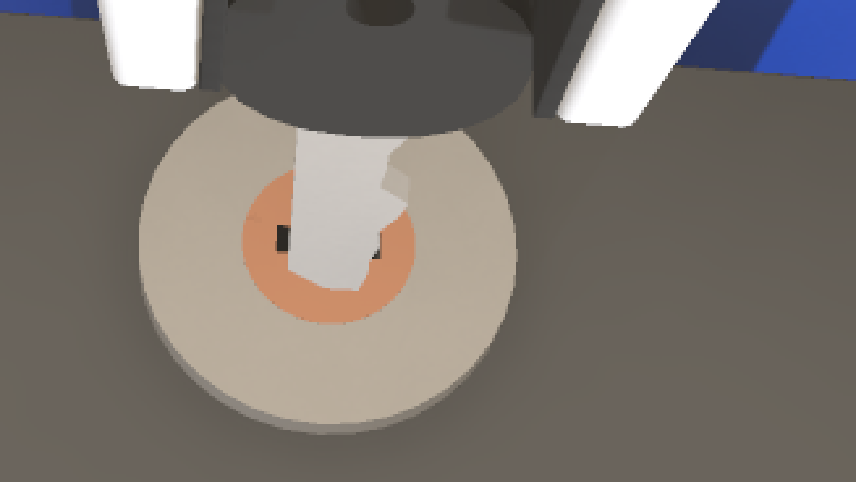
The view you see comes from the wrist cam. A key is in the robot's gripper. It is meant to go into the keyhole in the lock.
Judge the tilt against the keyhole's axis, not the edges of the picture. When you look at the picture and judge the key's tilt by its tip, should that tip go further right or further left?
The tip should go further left.

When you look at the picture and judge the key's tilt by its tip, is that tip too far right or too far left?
The tip is too far right.

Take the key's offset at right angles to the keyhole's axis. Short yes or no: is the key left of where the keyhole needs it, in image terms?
No

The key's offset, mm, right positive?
1.5 mm

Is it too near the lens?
Yes

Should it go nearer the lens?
No

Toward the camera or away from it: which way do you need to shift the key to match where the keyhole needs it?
Away

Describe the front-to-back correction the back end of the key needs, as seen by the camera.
Leaning toward the camera
